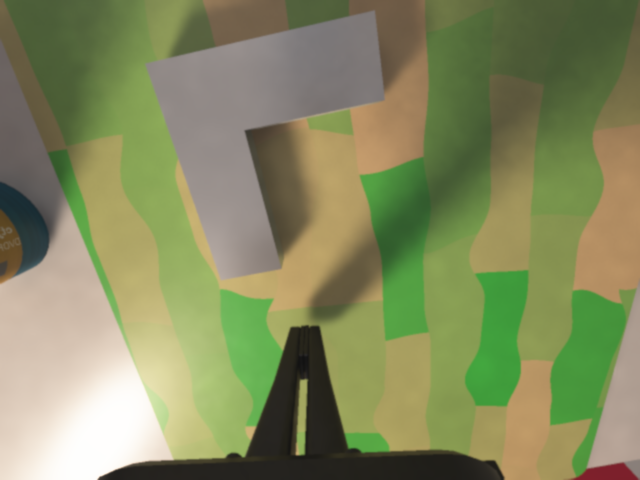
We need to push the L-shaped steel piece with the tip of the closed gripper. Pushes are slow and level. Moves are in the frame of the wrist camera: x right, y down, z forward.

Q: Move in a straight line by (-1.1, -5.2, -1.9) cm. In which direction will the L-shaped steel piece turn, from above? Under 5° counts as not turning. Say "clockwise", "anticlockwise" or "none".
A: none

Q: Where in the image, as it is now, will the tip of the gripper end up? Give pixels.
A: (280, 240)

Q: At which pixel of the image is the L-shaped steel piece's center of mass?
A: (254, 140)
